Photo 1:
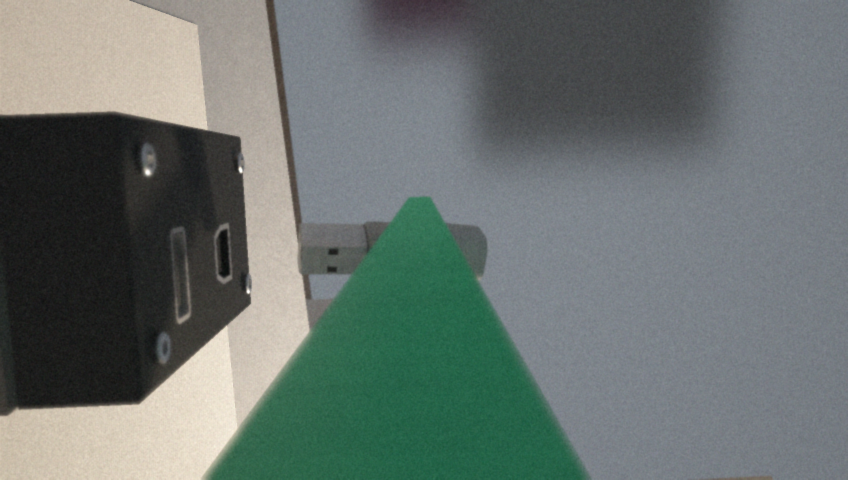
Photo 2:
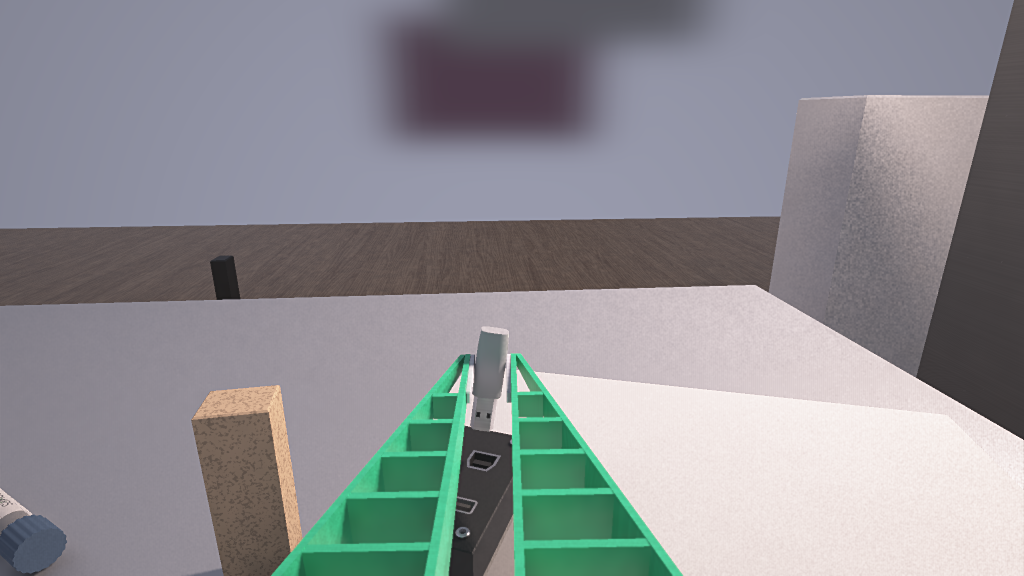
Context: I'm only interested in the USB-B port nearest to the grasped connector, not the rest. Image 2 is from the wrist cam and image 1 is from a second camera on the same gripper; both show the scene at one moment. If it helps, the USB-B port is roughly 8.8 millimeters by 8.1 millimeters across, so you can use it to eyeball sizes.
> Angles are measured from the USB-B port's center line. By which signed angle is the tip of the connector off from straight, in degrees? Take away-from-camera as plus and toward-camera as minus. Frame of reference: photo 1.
-12.8°
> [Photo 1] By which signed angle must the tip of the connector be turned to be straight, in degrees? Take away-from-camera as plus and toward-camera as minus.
+12.8°
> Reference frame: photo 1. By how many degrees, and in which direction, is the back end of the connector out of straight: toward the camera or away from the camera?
12.8°, away from the camera
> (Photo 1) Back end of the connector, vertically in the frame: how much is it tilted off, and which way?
2.7°, down
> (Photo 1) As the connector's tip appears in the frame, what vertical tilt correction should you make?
Tip tilted down
